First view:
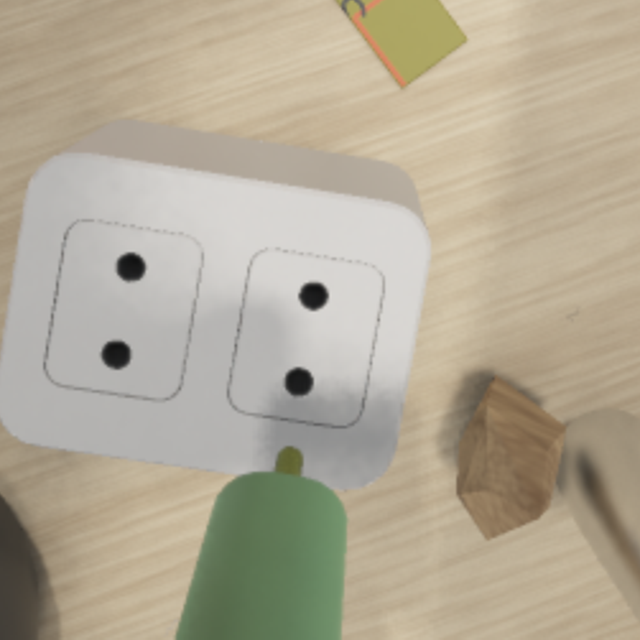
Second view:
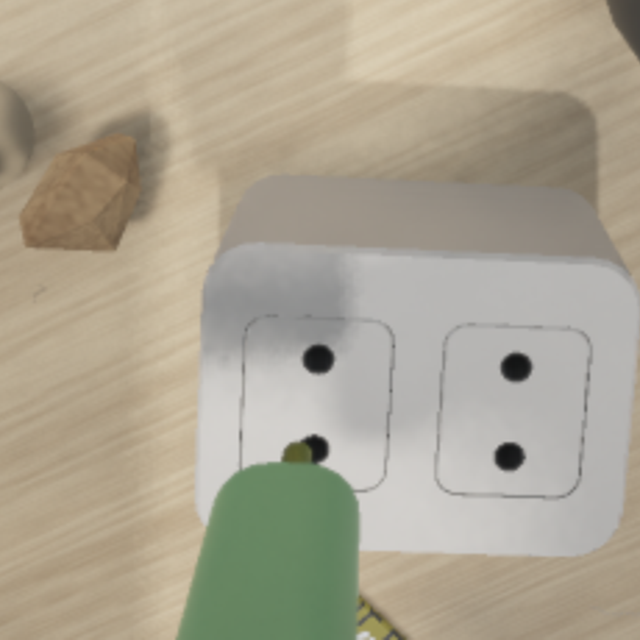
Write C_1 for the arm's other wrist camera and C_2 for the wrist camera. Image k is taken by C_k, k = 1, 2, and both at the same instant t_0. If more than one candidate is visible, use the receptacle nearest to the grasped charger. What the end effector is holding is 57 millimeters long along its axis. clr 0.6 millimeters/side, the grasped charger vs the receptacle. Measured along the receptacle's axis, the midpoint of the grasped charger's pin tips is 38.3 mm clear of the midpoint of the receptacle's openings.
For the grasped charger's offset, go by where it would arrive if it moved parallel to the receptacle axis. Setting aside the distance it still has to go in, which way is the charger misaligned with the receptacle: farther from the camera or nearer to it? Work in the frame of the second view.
Nearer

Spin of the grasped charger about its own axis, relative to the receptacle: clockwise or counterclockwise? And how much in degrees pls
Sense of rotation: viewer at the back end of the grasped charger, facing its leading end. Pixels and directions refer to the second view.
0°

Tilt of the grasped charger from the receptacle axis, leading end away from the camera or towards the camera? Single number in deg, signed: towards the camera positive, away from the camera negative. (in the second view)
-4

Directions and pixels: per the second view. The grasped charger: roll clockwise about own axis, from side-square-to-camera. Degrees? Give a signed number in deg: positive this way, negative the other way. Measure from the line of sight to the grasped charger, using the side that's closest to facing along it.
-5
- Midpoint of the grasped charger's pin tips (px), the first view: (281, 510)
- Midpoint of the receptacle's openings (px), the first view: (306, 339)
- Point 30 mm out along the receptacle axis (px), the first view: (294, 423)
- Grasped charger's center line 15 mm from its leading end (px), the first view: (267, 591)
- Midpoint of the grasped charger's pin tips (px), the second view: (293, 515)
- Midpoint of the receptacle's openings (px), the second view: (316, 404)
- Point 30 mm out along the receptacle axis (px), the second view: (298, 528)
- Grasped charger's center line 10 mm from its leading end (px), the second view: (286, 568)
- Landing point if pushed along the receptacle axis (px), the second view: (317, 359)
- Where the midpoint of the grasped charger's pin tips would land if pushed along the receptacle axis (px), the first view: (299, 381)
